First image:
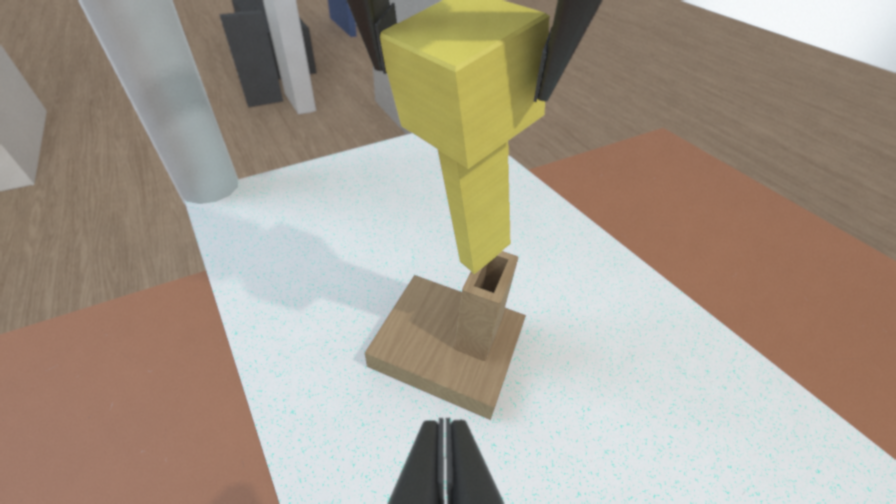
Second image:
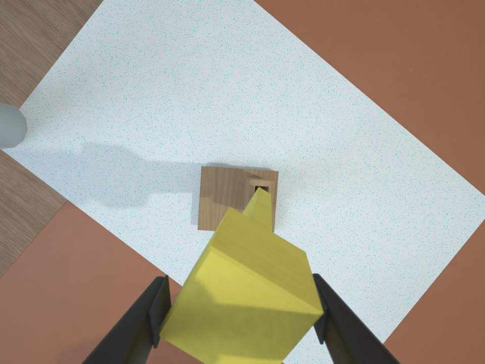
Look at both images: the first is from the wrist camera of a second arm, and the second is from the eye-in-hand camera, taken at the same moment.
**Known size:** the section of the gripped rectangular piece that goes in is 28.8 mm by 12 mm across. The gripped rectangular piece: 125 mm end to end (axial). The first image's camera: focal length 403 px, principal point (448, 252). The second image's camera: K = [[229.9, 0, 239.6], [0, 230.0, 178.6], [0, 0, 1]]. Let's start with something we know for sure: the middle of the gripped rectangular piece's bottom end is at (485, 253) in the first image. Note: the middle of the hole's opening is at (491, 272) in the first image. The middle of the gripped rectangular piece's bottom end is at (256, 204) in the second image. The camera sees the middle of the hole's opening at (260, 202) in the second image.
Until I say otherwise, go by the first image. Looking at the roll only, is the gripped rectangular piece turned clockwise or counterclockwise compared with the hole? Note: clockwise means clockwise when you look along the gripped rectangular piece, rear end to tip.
Clockwise
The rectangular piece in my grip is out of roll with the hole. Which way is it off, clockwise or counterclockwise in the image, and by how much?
Clockwise, by 27°.
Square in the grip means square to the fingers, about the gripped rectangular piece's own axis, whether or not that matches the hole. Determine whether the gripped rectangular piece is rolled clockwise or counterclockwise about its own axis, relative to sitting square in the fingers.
Clockwise
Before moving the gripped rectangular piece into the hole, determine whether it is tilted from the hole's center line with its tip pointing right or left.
Right
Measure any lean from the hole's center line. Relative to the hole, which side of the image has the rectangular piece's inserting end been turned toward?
Right
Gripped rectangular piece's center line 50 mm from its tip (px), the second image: (251, 229)
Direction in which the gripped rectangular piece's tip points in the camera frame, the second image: [0.12, -0.21, 0.97]
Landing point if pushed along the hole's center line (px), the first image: (482, 269)
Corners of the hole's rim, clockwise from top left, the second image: (255, 185), (268, 186), (266, 218), (252, 217)
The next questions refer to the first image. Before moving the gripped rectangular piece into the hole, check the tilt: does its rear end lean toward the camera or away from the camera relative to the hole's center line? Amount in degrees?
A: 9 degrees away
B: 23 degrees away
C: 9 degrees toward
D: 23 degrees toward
C
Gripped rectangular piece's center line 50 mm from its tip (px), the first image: (478, 189)
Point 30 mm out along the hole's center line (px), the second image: (265, 207)
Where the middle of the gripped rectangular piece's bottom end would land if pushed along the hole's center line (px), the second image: (254, 202)
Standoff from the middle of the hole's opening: 14.1 mm
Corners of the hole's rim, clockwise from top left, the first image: (489, 252), (508, 259), (494, 293), (473, 286)
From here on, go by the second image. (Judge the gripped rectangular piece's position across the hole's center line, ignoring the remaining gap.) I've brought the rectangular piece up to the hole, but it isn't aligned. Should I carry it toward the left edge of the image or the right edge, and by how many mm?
The right edge, 5.8 mm
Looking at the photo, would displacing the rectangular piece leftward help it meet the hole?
No
